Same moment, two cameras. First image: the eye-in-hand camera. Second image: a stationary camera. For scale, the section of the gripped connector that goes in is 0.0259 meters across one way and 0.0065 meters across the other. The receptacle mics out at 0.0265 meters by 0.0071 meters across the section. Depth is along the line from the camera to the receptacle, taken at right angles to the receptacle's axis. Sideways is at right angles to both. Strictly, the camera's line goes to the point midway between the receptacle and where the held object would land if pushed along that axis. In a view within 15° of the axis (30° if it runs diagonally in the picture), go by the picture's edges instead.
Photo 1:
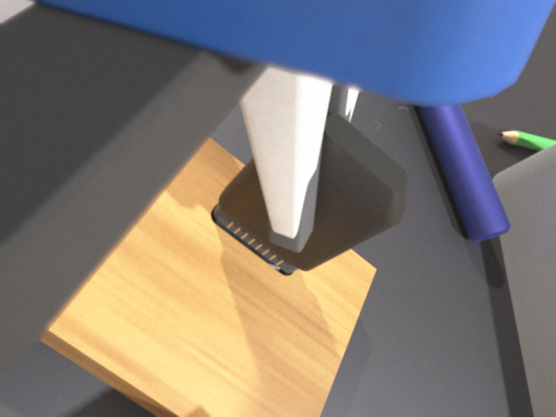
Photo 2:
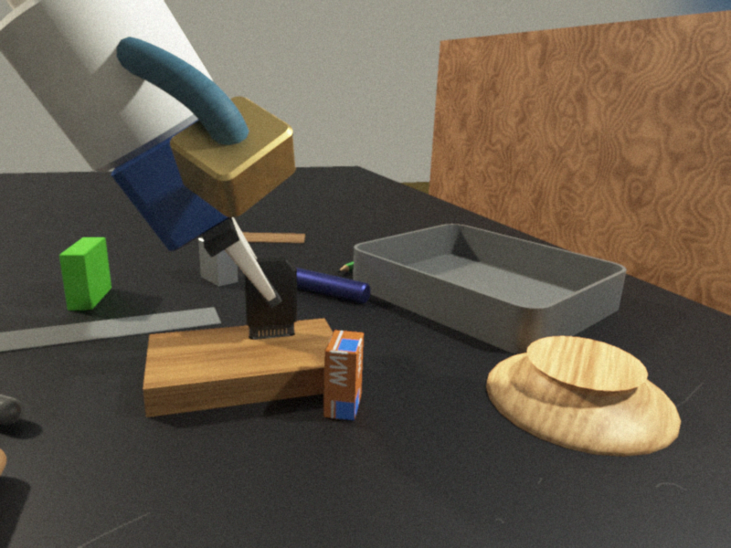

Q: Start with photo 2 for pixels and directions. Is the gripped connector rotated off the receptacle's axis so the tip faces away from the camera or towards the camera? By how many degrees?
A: 0°
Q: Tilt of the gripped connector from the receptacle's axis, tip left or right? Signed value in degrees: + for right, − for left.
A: 0
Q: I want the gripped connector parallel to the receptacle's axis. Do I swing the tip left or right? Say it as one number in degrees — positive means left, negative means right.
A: 0
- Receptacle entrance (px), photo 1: [255, 239]
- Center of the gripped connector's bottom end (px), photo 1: [257, 237]
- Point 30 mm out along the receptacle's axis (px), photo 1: [318, 190]
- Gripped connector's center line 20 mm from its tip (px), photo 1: [296, 207]
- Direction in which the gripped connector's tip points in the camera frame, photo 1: [-0.47, 0.38, 0.80]
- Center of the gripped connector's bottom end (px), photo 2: [271, 333]
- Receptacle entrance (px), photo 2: [272, 335]
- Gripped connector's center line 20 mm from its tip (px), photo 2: [271, 301]
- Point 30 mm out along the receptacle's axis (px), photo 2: [271, 286]
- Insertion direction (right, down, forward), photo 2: [-0.04, 0.94, 0.33]
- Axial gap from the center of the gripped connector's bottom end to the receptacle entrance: 1 mm
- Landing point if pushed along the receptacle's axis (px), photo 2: [272, 335]
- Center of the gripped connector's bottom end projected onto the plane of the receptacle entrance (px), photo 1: [255, 238]
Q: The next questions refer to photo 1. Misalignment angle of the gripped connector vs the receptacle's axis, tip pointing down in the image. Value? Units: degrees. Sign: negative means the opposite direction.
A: 0
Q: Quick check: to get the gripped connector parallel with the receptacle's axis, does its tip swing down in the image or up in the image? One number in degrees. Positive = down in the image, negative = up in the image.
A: 0
